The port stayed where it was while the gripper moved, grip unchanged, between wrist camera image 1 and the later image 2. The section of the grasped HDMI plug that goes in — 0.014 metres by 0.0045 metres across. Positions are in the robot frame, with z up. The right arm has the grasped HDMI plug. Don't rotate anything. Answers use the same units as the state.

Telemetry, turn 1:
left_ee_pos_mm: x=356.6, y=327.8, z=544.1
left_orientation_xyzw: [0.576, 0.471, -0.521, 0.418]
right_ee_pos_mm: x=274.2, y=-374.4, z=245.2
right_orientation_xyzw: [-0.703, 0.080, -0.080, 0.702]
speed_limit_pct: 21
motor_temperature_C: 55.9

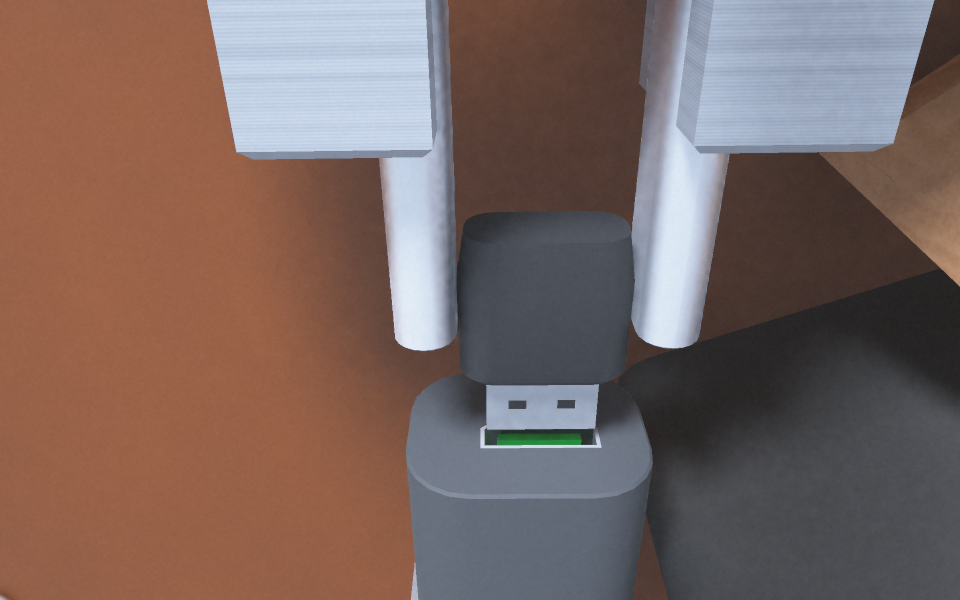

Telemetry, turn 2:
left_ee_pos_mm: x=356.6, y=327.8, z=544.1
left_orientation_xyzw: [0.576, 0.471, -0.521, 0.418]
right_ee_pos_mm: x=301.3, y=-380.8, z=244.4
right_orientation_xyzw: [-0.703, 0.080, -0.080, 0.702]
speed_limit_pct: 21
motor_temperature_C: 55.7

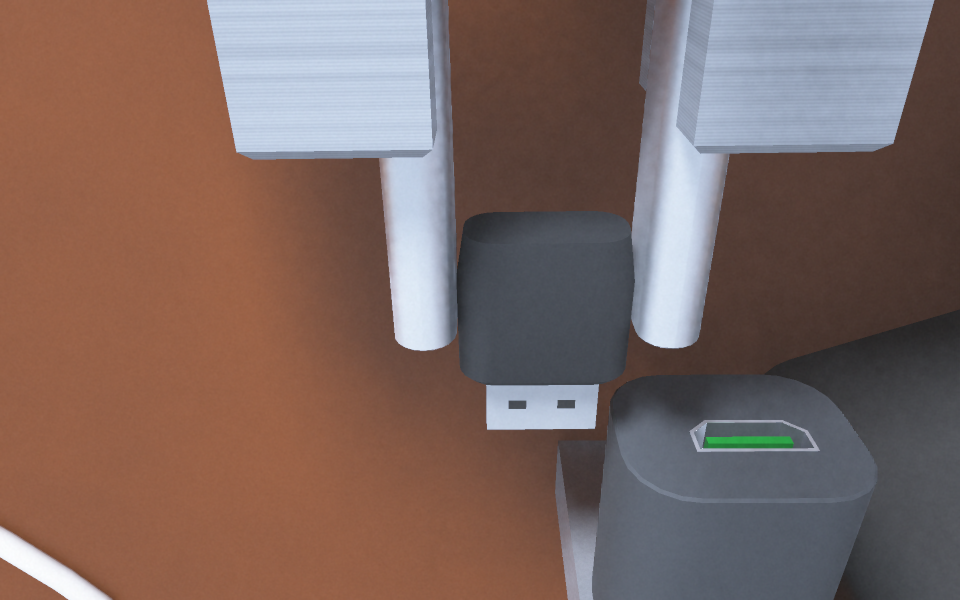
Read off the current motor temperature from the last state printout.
55.7 C
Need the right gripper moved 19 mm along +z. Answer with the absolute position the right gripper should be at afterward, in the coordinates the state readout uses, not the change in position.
x=301.3, y=-380.8, z=263.4
